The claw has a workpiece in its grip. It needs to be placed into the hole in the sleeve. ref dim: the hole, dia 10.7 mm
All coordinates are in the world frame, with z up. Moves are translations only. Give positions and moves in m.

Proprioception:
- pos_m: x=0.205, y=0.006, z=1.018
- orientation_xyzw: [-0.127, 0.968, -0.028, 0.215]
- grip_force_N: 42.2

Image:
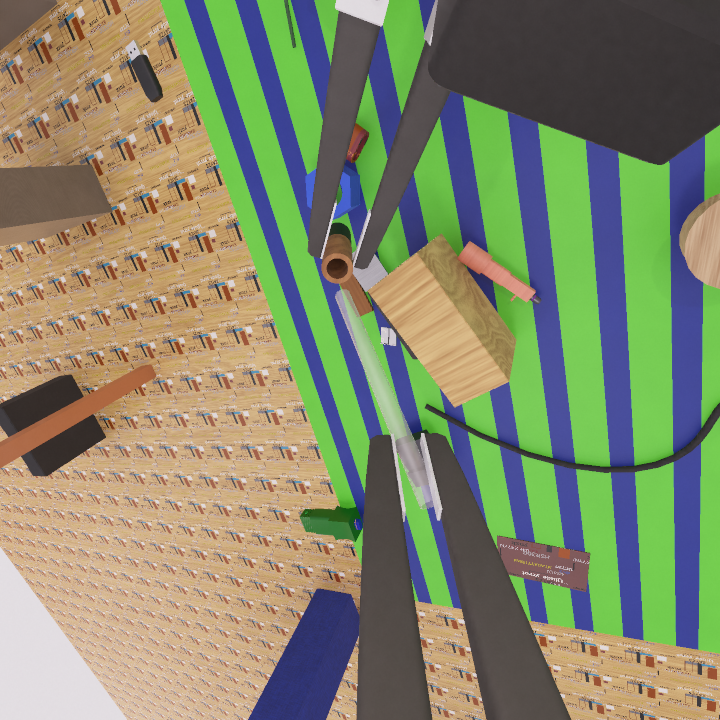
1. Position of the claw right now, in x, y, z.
x=0.205, y=0.006, z=1.018
